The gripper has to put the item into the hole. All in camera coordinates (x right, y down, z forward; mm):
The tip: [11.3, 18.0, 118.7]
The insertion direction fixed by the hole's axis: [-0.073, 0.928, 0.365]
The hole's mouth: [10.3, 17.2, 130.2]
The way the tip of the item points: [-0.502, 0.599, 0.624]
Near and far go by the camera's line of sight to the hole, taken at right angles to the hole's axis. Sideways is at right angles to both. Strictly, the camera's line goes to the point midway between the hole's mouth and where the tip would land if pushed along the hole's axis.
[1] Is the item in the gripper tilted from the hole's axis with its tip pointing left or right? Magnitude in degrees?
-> Left, 29°
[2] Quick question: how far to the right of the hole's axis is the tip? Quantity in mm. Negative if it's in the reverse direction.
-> 2.3
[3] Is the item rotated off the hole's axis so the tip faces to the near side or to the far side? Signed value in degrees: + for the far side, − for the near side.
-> 20
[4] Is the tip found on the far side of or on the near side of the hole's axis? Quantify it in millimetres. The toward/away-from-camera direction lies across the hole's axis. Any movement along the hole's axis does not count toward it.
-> Near side, 10.8 mm
